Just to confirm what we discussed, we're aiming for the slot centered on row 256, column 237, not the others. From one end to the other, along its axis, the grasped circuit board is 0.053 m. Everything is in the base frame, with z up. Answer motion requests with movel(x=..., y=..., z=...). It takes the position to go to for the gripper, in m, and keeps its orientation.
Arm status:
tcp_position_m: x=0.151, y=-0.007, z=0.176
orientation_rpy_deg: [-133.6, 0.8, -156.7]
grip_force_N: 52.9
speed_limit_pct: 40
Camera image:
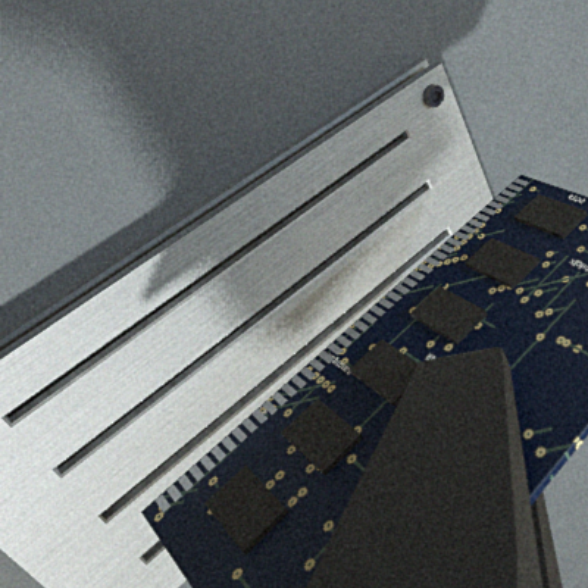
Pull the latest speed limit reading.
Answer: 40%
